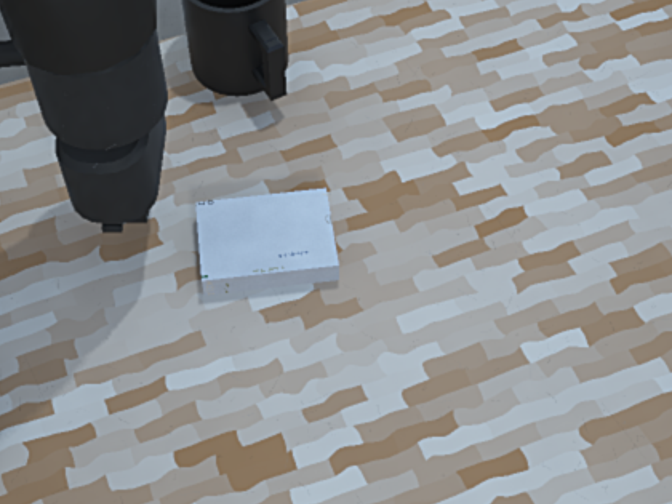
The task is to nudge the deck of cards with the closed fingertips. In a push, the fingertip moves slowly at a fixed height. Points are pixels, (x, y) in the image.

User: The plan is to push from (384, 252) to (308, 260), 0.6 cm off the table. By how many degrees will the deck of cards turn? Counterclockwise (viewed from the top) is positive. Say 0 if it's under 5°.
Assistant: -14
